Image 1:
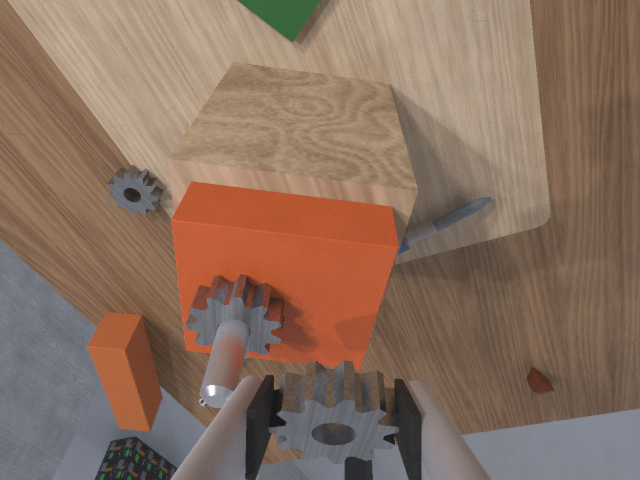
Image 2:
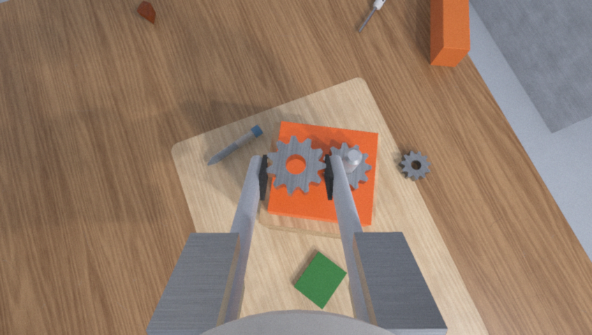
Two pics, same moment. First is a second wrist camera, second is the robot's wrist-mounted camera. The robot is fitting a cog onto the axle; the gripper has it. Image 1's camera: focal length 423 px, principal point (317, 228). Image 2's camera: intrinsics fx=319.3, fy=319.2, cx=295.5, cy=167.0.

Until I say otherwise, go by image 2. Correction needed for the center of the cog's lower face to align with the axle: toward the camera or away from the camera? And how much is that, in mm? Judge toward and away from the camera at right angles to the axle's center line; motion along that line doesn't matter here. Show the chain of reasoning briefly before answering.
Image 2: leading end at (295, 168), axle at (353, 155)
Image 1: leading end at (334, 396), axle at (216, 401)
Let g be the gap along the axis, d the offset away from image 2's camera, and s the offset to the right in image 2
s ≈ -30.8 mm
In image 2 it looks -25.2 mm out along the axis: 0.32 g + 0.92 d + 0.23 s = -25.2
In image 1 it looks -7.0 mm out along the axis: 0.88 g + 0.48 d - 0.03 s = -7.0
Solving: g = 2.1 mm, d = -20.4 mm
So: 20.4 mm away
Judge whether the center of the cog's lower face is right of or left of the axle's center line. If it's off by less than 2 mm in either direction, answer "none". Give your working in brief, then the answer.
Leading end at (295, 168), axle at (353, 155)
Gap along the axis ≈ 2.2 mm
Pushed straight on, it lands at (295, 169)
Its miss has a component of 50.2 px left
Scale that way ≈ 1.63 px/mm
Offset = 50.2 / 1.63 = 30.8 mm
So: Left
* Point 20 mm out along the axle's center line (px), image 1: (199, 471)
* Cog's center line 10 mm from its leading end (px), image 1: (333, 430)
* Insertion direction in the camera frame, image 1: [0.04, -0.61, 0.79]
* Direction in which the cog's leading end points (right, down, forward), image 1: [0.04, -0.61, 0.79]
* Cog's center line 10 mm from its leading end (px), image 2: (295, 164)
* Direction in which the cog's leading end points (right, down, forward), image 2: [0.00, 0.23, 0.97]
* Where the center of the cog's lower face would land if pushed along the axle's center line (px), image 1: (334, 389)
